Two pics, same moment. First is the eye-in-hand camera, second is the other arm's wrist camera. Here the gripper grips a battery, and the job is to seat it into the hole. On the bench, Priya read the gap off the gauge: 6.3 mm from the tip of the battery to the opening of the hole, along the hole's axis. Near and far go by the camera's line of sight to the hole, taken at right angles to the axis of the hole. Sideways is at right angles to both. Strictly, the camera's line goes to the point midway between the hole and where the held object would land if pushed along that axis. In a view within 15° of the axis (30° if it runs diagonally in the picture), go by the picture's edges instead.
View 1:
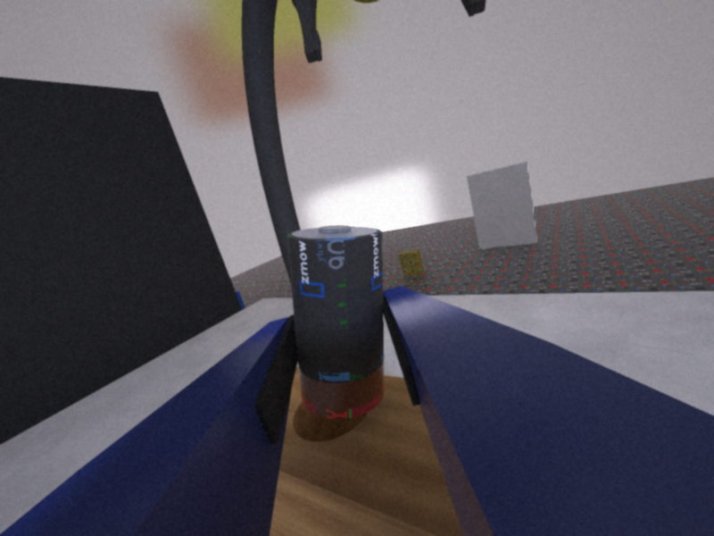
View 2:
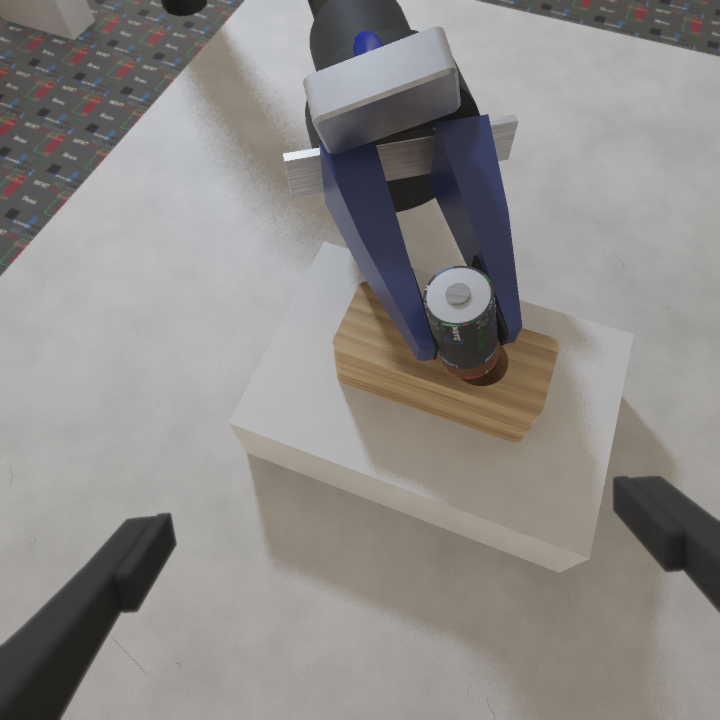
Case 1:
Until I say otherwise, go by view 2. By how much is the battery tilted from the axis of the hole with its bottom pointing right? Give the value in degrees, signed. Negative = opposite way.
11
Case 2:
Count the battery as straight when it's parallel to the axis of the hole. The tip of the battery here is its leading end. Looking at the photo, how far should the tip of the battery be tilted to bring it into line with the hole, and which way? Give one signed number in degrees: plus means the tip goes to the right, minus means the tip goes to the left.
-11°
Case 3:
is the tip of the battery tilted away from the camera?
yes
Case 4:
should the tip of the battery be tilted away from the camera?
no
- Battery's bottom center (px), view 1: [343, 389]
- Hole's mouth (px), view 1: [332, 407]
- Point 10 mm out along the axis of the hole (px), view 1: [323, 381]
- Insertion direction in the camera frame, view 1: [0.26, 0.94, 0.23]
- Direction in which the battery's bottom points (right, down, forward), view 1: [0.03, 0.97, 0.24]
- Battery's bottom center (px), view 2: [468, 352]
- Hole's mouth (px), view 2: [479, 359]
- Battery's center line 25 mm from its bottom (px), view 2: [463, 326]
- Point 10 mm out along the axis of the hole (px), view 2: [482, 349]
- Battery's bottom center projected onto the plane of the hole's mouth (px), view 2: [466, 359]
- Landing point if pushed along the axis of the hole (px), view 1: [348, 406]
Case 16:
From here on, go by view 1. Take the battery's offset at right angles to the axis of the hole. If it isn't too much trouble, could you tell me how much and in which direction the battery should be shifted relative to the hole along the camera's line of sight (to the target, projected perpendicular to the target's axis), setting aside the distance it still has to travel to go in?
2.7 mm away from the camera
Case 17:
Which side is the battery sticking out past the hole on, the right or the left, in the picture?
right
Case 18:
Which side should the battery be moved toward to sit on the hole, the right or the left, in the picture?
left
